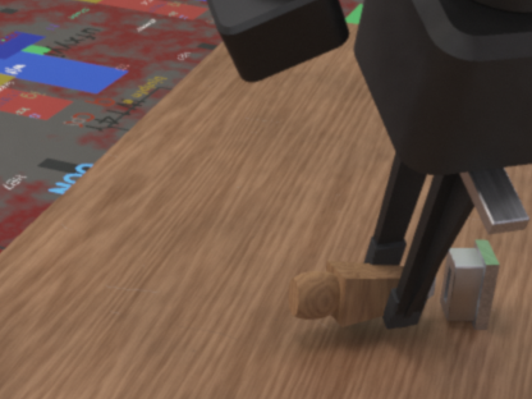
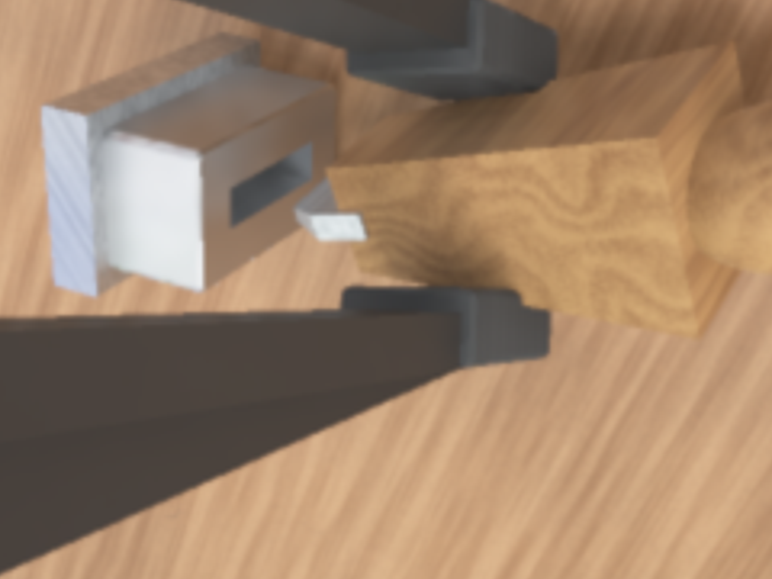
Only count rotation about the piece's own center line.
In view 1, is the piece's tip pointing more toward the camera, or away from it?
away

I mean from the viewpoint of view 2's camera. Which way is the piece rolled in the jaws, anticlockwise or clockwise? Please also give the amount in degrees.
anticlockwise, 31.3 deg

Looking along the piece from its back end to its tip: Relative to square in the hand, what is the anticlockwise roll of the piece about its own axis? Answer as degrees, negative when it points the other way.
31.3

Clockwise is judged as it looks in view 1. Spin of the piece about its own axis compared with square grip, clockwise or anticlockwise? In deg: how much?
anticlockwise, 31.3 deg
